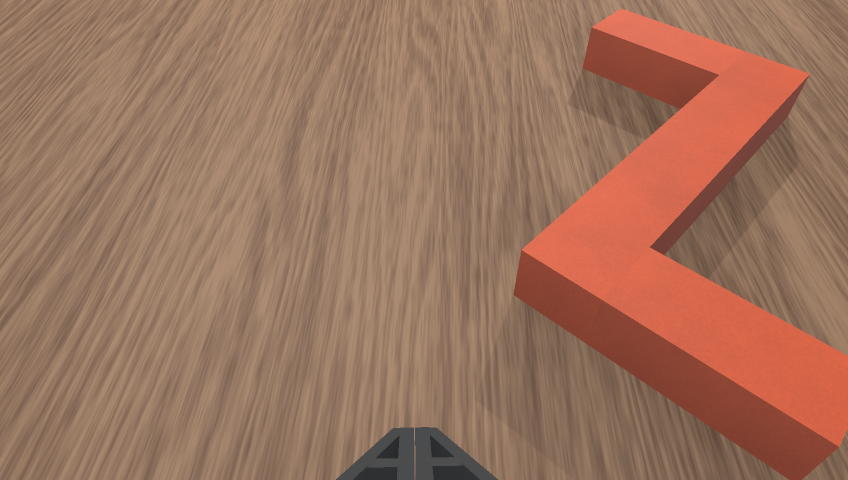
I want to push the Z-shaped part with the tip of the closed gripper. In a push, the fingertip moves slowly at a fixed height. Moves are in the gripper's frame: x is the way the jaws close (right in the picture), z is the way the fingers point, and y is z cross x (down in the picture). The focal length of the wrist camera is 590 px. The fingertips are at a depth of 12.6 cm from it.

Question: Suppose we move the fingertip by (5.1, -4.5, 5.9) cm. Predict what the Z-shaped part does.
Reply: It slides, and turns clockwise by about 5° (seen from above).

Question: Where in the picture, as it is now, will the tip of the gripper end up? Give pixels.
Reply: (580, 203)
